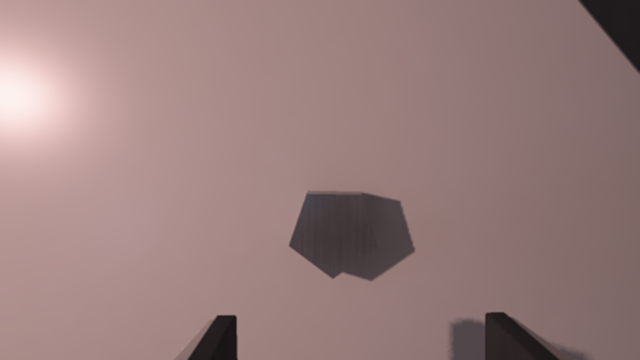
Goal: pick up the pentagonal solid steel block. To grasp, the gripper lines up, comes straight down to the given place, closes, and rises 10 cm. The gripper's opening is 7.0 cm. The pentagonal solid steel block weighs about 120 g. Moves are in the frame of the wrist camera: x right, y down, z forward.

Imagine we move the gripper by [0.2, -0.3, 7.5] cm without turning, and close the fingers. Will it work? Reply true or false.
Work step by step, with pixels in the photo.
Open fingertips: [272, 283] and [430, 282]
Their height above the table: 0.5 cm
Way in: clear.
The fingers overlap it by 1.2 cm from their tips.
They only catch its edge, so the first finger pushes it aside.
Answer: false
